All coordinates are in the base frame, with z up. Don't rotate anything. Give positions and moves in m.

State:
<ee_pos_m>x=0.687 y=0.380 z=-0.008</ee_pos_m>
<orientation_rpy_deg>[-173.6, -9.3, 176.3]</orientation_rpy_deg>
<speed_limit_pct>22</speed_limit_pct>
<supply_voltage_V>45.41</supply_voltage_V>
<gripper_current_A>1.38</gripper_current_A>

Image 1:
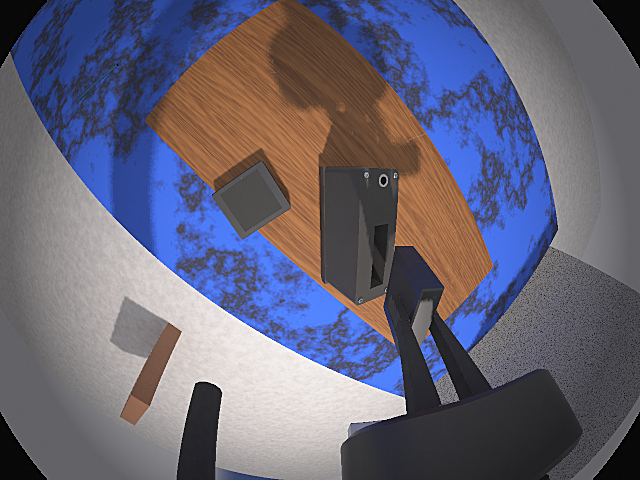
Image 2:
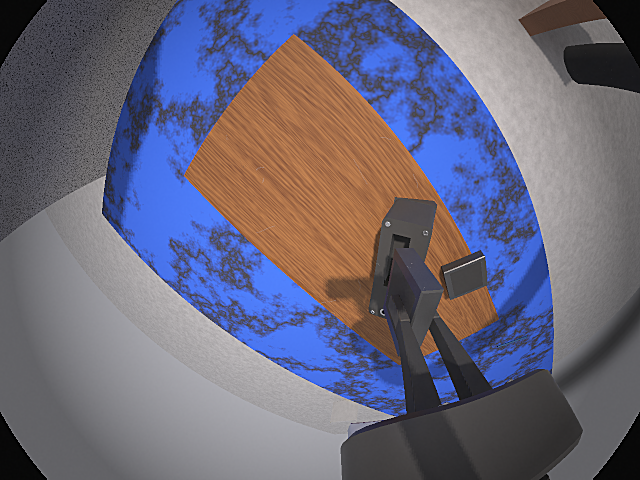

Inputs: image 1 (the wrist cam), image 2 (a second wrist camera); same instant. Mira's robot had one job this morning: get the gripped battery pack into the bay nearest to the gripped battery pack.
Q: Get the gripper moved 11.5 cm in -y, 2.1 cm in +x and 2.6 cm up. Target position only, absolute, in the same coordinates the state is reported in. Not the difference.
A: x=0.708 y=0.265 z=0.018
